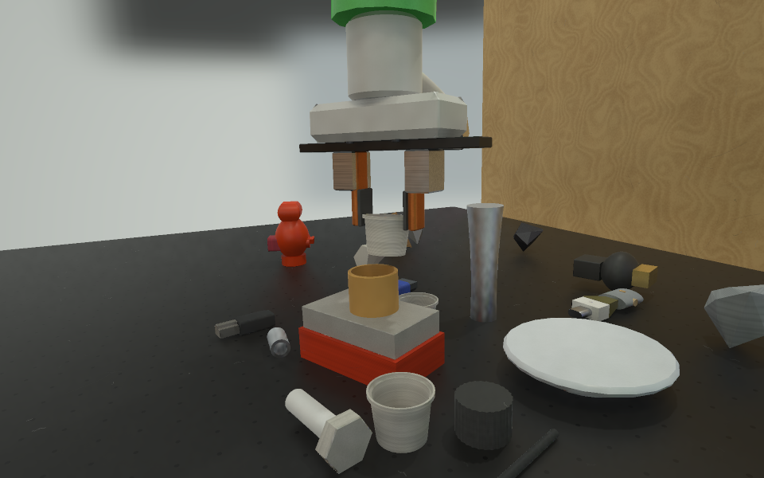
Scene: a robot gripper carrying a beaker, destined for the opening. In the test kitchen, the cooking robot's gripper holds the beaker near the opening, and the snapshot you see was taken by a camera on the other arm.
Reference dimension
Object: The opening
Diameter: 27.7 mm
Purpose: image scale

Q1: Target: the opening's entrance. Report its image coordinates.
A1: [372, 270]
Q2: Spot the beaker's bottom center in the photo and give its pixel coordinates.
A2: [386, 253]
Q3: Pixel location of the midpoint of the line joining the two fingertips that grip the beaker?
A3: [387, 226]
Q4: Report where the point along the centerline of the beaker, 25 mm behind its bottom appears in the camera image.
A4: [387, 215]
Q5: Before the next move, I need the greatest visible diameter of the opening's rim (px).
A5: 43 px
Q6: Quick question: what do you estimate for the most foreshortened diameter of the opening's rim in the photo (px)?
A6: 12 px
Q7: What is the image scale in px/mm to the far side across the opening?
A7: 0.4
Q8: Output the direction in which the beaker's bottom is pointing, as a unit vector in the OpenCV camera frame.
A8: [-0.04, 0.99, 0.11]
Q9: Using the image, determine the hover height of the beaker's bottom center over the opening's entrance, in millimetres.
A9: 7.6 mm
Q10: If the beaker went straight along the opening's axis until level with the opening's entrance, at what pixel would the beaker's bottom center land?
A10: [386, 264]
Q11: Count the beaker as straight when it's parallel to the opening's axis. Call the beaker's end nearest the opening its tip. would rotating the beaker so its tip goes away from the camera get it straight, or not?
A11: yes
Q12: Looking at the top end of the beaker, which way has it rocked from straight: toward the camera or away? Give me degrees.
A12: Away from the camera, 6°
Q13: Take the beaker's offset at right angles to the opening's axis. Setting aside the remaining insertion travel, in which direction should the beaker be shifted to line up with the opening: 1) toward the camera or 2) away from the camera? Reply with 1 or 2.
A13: 1
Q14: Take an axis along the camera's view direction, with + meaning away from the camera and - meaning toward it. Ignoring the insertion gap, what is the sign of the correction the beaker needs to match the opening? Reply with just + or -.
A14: -
